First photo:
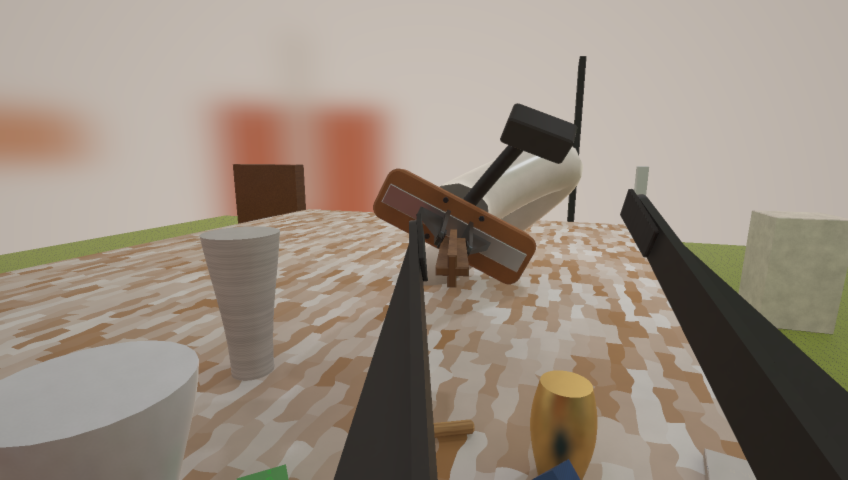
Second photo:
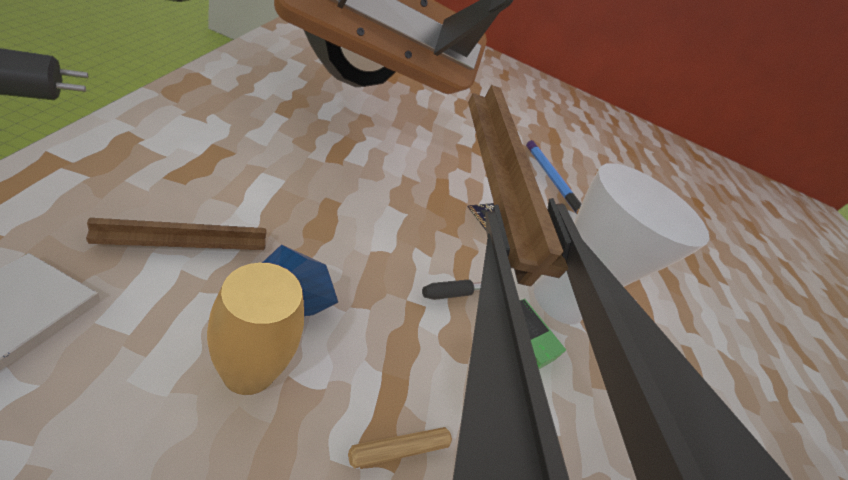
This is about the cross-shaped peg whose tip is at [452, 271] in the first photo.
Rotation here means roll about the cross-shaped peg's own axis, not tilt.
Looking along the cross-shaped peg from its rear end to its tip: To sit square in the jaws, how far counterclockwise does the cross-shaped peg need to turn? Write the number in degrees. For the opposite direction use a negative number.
+27
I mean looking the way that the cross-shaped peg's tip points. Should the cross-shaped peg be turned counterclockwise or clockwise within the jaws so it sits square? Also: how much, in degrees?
counterclockwise, 27°
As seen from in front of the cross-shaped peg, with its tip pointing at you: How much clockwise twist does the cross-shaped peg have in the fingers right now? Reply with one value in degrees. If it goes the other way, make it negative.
-27
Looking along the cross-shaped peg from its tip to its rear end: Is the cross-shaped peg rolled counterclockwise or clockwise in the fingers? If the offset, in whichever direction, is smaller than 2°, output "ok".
counterclockwise
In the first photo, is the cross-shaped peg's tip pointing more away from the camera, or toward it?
toward
